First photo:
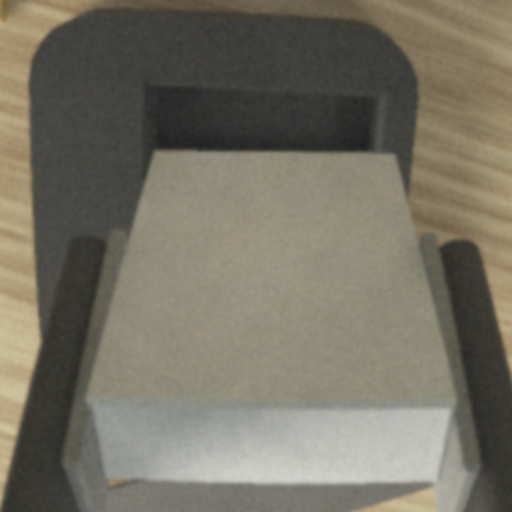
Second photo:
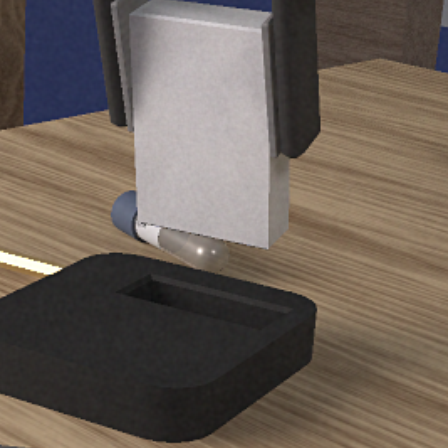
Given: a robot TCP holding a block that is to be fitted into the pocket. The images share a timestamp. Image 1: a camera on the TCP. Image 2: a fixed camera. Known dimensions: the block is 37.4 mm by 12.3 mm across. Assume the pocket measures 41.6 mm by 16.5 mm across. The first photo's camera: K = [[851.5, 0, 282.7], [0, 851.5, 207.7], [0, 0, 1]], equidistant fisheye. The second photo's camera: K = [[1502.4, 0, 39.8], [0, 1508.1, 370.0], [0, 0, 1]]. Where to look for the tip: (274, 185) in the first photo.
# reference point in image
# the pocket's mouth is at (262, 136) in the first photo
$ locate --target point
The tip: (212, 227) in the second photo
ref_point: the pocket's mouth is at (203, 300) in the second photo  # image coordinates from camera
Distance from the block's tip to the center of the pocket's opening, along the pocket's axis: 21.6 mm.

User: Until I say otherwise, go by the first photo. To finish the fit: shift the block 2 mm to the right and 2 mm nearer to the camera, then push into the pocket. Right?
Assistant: No. That move goes the wrong way. Swing the block's rear end 10° nearer to the camera, pivoting on its tip. Turn it 3° clockwise, as seen from its rear end. Move the block 2 mm to the left and 2 mm nearer to the camera. Then guide it straight in.

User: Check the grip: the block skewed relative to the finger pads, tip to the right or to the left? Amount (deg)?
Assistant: 0°
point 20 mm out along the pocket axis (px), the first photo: (260, 167)
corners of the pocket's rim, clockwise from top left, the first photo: (150, 86), (379, 99), (371, 185), (149, 173)
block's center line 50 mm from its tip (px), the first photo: (271, 400)
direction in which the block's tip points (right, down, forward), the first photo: [0.00, -0.50, 0.87]
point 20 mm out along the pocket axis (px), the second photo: (208, 229)
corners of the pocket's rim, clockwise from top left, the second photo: (121, 292), (152, 275), (287, 309), (258, 327)
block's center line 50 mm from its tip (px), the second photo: (210, 42)
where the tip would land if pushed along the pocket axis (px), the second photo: (206, 304)
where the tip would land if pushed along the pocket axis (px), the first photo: (274, 148)

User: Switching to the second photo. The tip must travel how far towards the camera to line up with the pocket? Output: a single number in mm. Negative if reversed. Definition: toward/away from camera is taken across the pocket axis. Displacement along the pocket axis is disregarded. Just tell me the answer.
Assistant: -3

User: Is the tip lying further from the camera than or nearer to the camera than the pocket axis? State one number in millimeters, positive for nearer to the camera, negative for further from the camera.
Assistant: +3
